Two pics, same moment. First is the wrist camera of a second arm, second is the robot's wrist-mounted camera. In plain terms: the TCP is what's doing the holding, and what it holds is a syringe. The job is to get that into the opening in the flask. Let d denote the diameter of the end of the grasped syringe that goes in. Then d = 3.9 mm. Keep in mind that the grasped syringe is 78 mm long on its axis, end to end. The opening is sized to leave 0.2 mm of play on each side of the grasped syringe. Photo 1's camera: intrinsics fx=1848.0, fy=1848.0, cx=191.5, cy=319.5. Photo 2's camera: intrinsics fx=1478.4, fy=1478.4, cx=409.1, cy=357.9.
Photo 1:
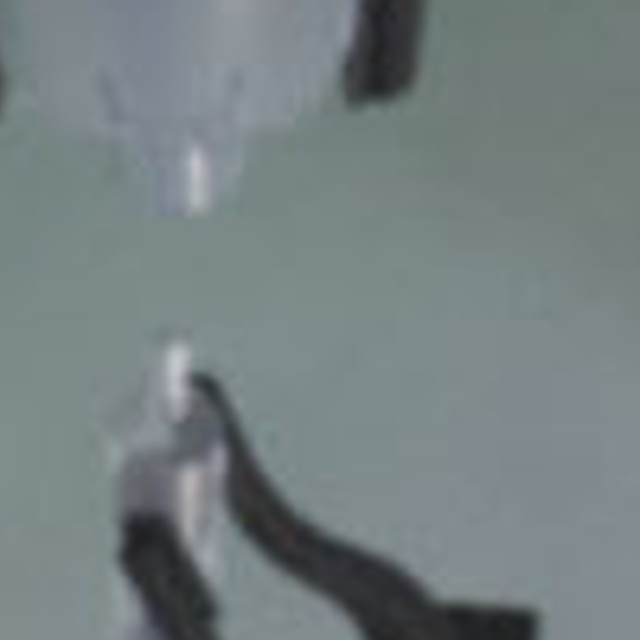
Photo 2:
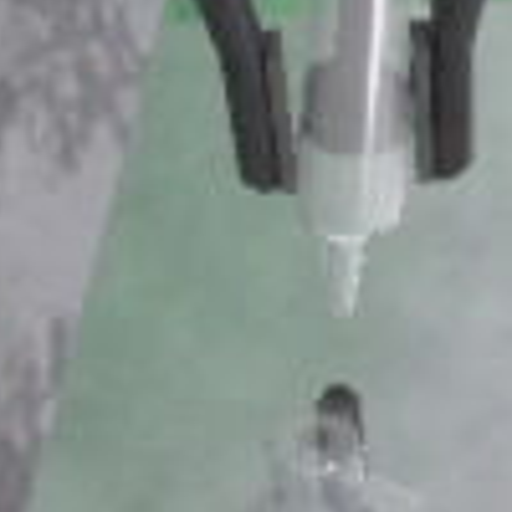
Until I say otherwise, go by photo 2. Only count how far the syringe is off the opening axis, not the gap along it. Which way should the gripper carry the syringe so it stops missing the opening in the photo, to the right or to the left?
It should carry it to the left.
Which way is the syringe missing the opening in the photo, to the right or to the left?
It's missing it to the right.
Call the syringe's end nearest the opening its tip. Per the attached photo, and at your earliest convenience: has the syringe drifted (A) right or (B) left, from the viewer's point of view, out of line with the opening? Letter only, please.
A
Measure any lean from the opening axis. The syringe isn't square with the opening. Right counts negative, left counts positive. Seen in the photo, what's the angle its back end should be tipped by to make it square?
8°
